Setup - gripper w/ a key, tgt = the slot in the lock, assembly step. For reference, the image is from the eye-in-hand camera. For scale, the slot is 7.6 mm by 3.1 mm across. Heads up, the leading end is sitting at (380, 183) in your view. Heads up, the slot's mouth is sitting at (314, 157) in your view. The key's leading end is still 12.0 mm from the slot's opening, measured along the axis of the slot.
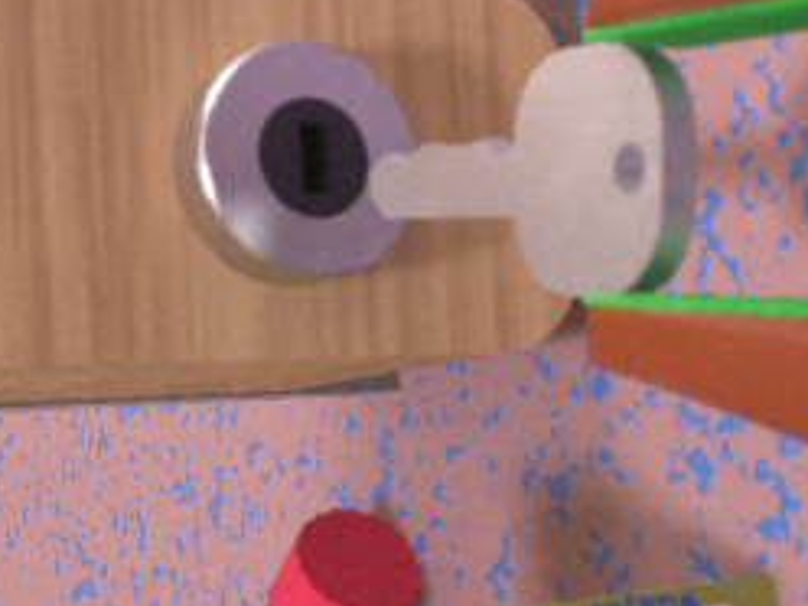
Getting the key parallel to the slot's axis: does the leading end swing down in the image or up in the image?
down
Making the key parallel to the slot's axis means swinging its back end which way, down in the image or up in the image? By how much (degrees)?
7.8° up
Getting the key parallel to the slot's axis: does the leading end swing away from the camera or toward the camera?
toward
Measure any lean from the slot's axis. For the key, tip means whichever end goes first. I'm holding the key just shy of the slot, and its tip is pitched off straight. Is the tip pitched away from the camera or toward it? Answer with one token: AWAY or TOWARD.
AWAY
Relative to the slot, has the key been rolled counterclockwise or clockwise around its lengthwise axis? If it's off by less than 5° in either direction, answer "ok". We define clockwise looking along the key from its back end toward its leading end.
ok
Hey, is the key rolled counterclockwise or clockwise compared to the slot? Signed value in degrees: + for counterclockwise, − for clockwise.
1.0
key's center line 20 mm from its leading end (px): (491, 177)
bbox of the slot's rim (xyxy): [299, 120, 330, 194]
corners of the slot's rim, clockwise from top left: (299, 120), (325, 122), (330, 194), (303, 193)
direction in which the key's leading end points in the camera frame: [-0.60, 0.00, 0.80]
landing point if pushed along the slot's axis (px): (321, 204)
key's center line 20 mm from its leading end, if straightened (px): (495, 142)
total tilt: 9.0°
